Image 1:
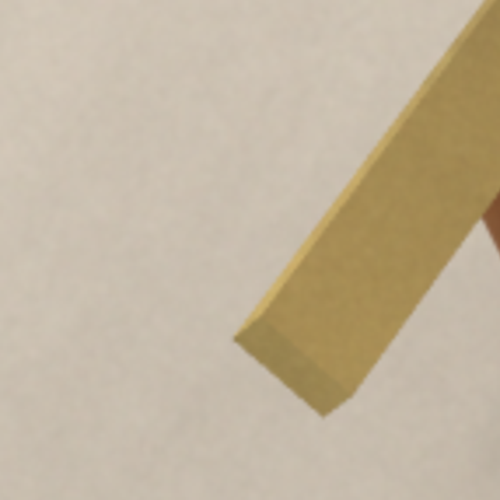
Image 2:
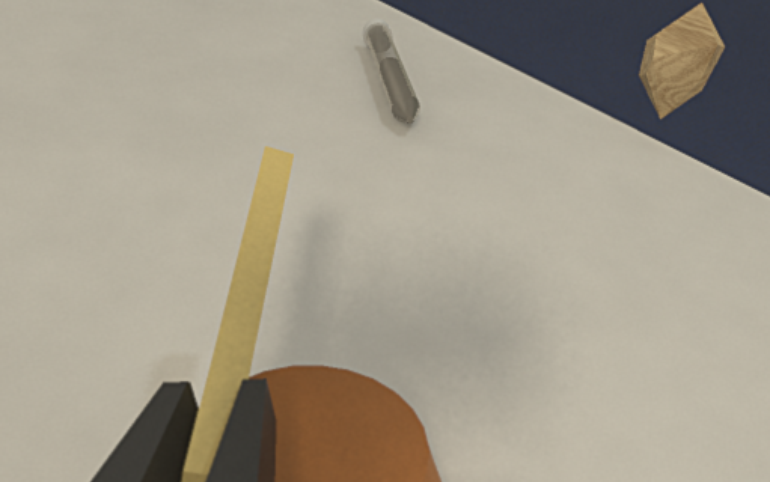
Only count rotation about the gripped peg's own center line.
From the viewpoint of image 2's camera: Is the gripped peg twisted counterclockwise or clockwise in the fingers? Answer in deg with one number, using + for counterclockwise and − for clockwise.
-21
